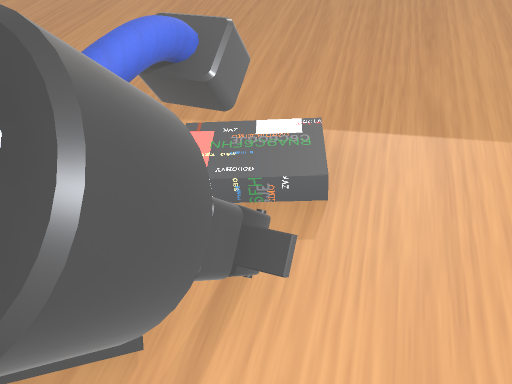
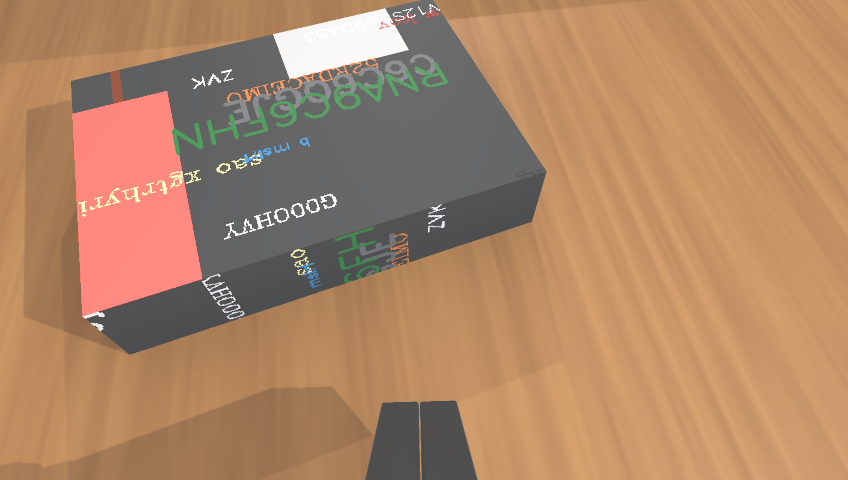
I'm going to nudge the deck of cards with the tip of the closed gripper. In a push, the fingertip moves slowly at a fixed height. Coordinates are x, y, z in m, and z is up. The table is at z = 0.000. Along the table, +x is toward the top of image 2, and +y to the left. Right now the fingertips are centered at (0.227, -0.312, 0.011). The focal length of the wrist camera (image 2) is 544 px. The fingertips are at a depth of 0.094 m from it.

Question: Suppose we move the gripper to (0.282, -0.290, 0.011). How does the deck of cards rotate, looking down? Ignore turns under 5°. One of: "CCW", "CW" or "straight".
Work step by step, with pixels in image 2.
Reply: The push goes from (420, 461) to (323, 205).
In image 2, it goes mostly up.
The center of mass is at (301, 151).
The push's line passes through the center of mass.
Pushing up, through the center of mass, slides it with almost no turn.
Answer: straight
